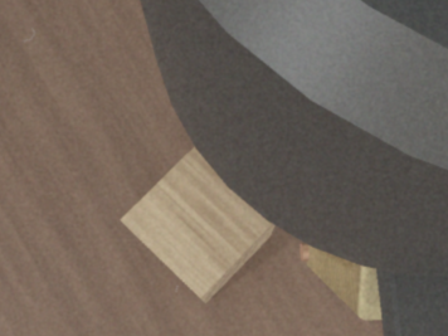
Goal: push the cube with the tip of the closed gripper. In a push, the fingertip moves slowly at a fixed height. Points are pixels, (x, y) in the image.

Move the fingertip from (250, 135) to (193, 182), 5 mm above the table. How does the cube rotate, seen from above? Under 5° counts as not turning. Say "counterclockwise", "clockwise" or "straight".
counterclockwise
